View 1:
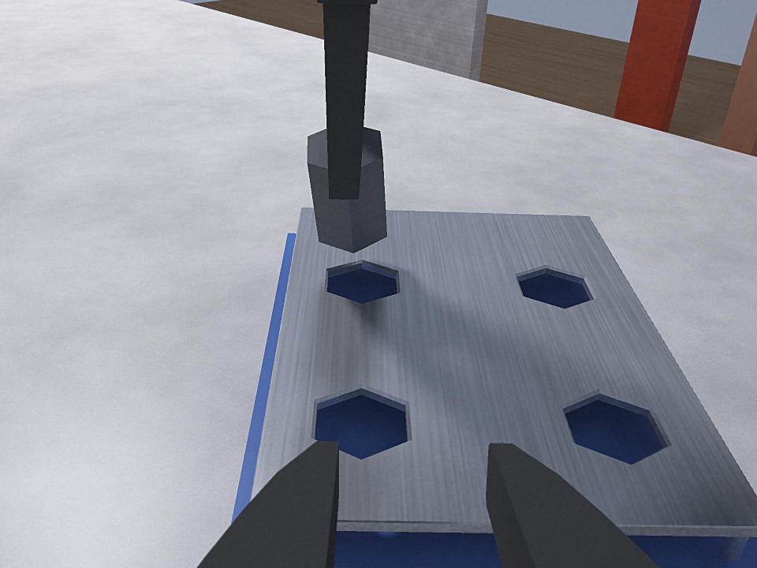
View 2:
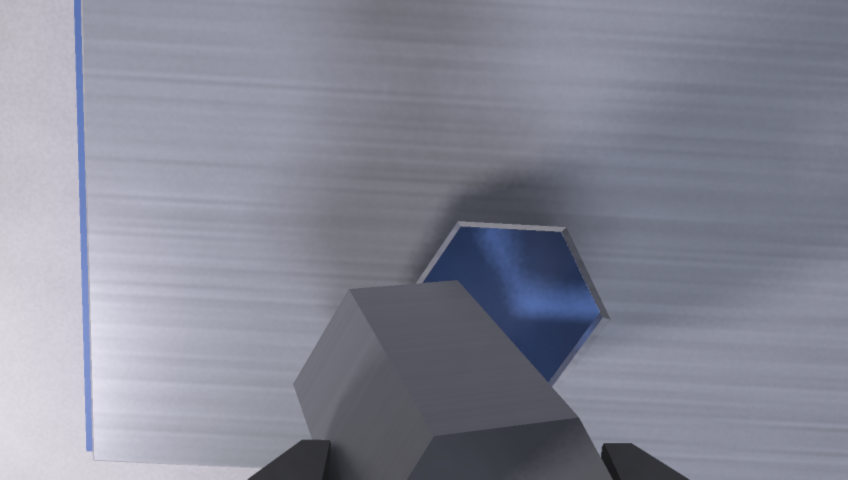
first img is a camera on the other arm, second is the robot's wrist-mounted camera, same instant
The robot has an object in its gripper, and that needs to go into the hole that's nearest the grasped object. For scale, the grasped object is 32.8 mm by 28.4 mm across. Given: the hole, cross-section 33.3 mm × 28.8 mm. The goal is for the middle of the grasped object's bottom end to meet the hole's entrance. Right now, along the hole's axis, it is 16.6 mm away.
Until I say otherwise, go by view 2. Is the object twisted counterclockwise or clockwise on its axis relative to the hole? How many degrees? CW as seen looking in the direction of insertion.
Counterclockwise, 2°

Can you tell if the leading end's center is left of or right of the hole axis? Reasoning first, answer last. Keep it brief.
Leading end at [401, 372], hole at [505, 314]
Gap along the axis ≈ 16.6 mm
Pushed straight in, it lands at [402, 336]
Its miss has a component of 104.0 px left
Scale that way ≈ 5.97 px/mm
Offset = 104.0 / 5.97 = 17.4 mm
Answer: Left

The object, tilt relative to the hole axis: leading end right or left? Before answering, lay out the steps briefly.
Leading end at [401, 372]
20 mm back along its center line: [442, 440]
If it were straight, that would be at [399, 428]
The difference has a component of 39.8 px right
At about 7.67 px/mm, that's 39.8 / 7.67 = 5.2 mm
Its tail end leans asin(5.2 / 20) = 15° that way, so its leading end points left
Answer: Left

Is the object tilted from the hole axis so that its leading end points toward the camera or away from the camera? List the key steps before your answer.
Leading end at [401, 372]
20 mm back along its center line: [442, 440]
If it were straight, that would be at [399, 428]
The difference has a component of 20.2 px away from the camera
At about 7.12 px/mm, that's 20.2 / 7.12 = 2.8 mm
Its tail end leans asin(2.8 / 20) = 8° that way, so its leading end points toward the camera
Answer: Toward

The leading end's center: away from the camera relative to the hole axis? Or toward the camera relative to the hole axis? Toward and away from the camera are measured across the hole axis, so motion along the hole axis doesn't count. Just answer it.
Away

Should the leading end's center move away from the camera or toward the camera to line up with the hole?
Toward
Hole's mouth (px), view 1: [362, 280]
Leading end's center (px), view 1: [352, 225]
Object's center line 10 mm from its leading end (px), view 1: [350, 208]
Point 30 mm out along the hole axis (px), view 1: [364, 215]
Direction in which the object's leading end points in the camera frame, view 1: [0.05, 0.68, 0.74]
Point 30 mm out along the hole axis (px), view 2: [526, 381]
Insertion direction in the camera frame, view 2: [-0.01, -0.23, 0.97]
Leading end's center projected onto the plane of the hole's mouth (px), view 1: [351, 260]
